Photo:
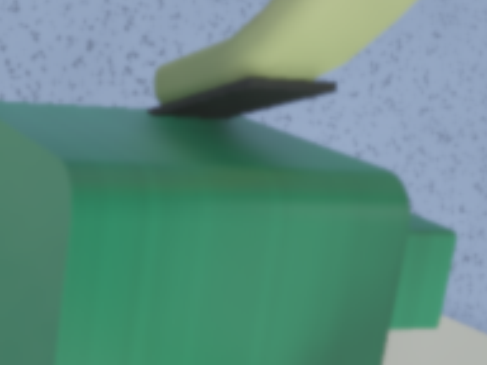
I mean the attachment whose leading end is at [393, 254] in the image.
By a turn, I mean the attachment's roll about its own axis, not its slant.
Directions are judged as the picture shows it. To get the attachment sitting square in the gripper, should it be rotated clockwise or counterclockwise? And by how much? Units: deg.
17° counterclockwise

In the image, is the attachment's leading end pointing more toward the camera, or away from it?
Away

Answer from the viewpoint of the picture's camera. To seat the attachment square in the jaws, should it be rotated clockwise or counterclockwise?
Counterclockwise

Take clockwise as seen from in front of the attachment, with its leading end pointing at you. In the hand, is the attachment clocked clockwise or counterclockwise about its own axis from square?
Counterclockwise

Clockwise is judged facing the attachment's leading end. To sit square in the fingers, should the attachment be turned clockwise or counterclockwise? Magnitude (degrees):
17° clockwise
